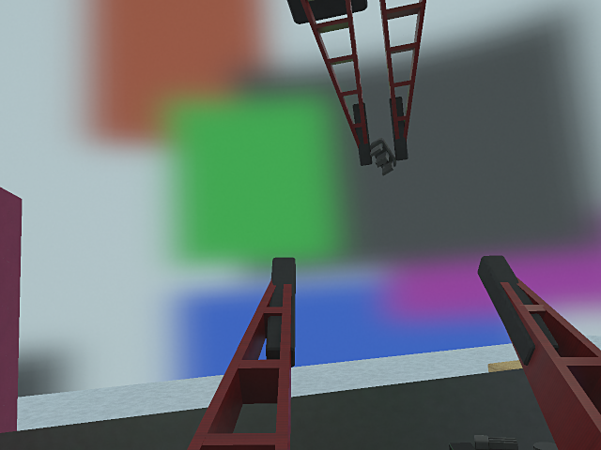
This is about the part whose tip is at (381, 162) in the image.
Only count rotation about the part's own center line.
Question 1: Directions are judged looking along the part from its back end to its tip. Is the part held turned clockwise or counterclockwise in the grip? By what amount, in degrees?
24° clockwise

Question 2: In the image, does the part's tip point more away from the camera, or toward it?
Toward

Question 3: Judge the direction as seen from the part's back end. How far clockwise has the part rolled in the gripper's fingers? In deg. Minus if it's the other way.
+24

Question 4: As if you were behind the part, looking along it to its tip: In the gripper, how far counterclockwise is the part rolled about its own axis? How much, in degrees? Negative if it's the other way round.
-24

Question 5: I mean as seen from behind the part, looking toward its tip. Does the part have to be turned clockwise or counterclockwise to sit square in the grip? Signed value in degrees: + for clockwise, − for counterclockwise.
-24
